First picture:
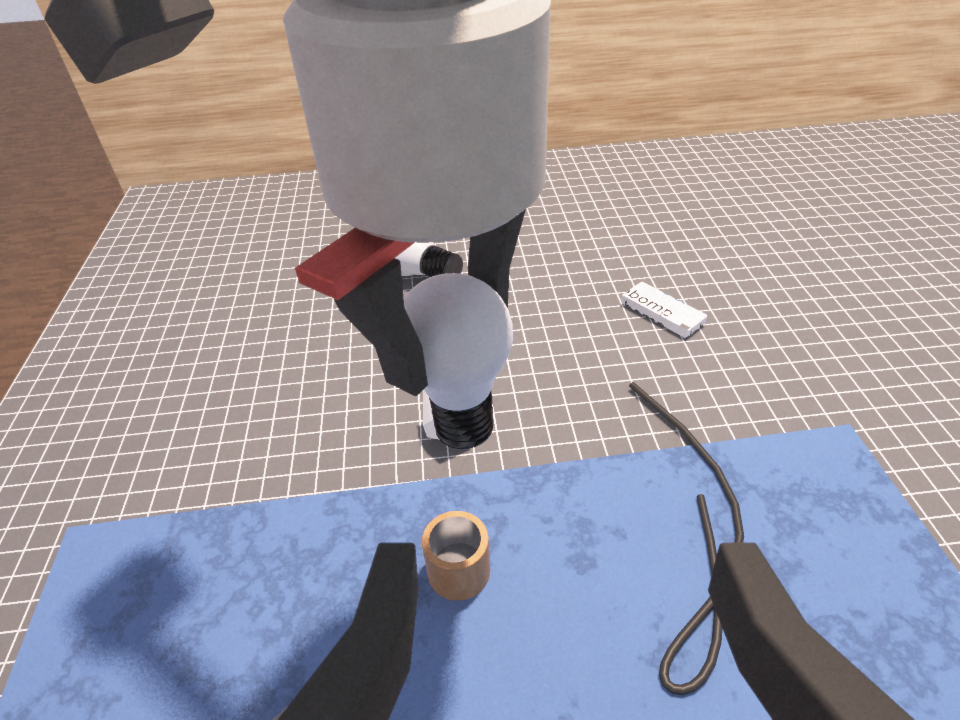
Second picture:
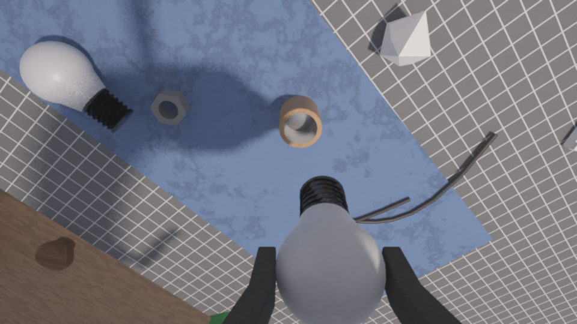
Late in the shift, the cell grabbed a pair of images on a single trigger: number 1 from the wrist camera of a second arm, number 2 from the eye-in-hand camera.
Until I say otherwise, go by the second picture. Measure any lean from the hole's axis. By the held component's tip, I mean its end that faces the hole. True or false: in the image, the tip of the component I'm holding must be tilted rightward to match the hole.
False
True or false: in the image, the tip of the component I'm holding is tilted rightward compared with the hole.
True
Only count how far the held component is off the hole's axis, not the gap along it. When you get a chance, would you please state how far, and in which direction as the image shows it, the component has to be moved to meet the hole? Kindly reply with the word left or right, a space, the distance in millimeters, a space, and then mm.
left 8.9 mm
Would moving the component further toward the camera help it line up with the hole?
Yes
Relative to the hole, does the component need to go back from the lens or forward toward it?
Forward toward the lens, 6.3 mm.
